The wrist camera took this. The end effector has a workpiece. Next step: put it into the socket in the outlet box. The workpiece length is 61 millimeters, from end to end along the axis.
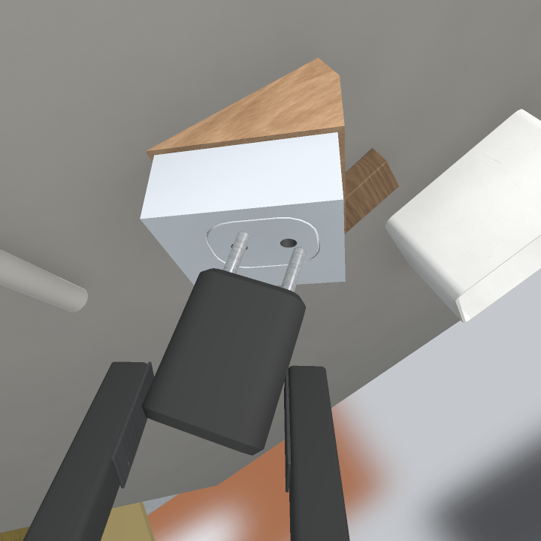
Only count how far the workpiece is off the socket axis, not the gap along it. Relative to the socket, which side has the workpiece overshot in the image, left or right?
Right

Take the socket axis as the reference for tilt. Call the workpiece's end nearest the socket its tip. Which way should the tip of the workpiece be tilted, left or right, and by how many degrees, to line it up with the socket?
Left, 16.7 degrees

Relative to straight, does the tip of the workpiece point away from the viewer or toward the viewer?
toward

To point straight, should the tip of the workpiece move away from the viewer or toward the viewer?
away

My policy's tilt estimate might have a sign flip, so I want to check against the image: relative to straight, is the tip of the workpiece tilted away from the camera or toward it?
The tip is tilted toward the camera.

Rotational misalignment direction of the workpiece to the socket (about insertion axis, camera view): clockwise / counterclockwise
clockwise

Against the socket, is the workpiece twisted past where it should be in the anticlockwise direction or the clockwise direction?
clockwise

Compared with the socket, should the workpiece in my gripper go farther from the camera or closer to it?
It should go farther from the camera.
